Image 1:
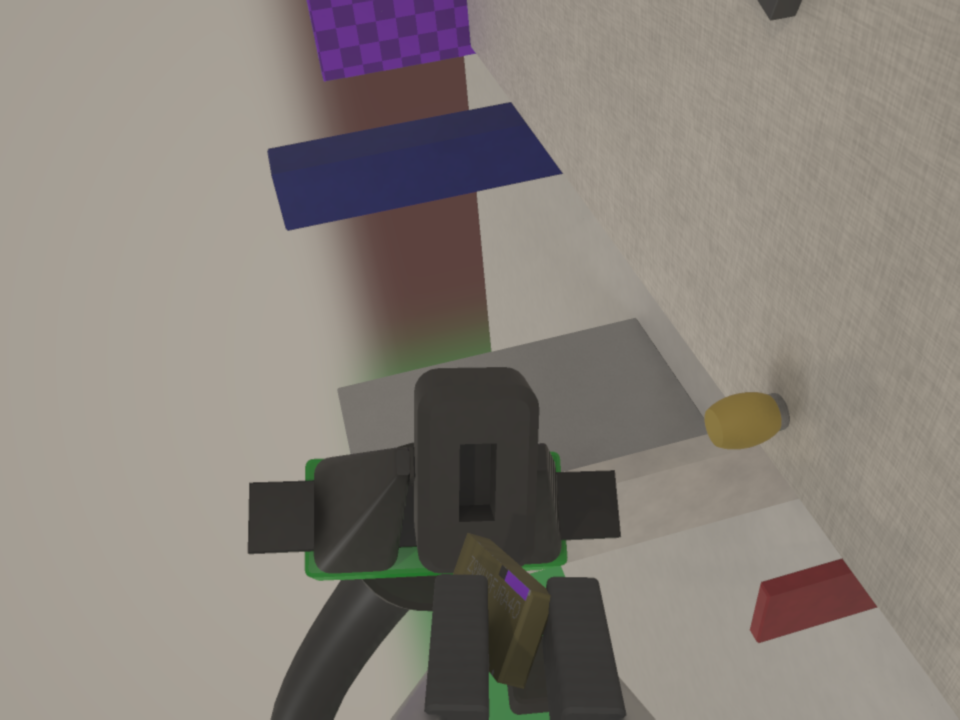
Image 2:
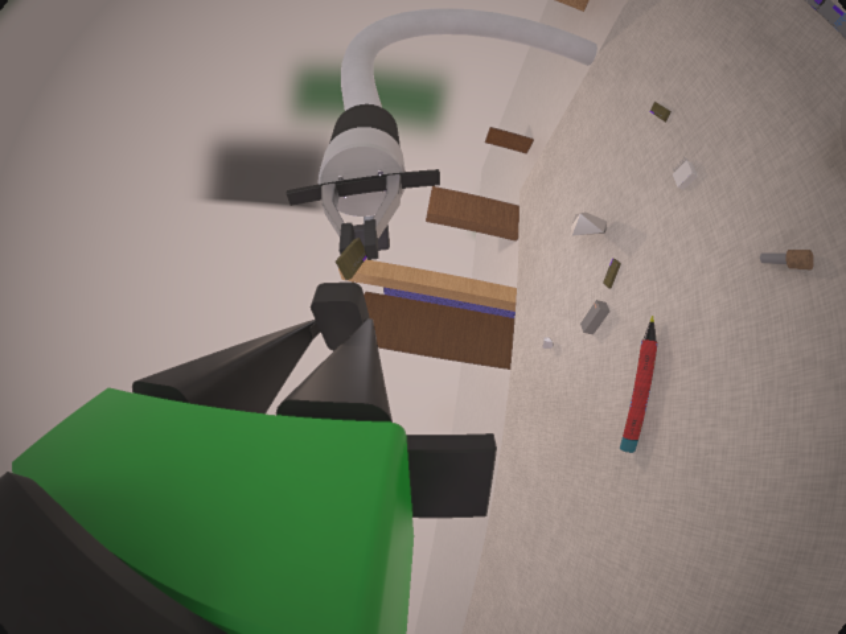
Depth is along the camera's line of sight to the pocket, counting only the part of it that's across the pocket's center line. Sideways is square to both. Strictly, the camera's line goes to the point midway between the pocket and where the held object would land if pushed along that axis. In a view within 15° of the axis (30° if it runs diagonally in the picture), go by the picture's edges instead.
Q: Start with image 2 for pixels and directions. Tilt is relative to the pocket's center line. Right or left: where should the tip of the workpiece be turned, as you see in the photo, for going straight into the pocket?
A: right
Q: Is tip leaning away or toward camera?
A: toward
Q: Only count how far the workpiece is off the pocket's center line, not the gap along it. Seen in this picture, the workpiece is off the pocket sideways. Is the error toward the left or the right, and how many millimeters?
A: Toward the left, 7.6 mm
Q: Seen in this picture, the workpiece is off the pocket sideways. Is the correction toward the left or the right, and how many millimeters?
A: Toward the right, 7.6 mm
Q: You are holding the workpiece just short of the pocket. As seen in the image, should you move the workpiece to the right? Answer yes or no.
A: Yes
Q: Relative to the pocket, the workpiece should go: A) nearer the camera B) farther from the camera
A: B
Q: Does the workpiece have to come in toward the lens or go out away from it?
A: out
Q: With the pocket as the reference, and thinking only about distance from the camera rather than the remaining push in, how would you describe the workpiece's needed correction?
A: Further from the camera
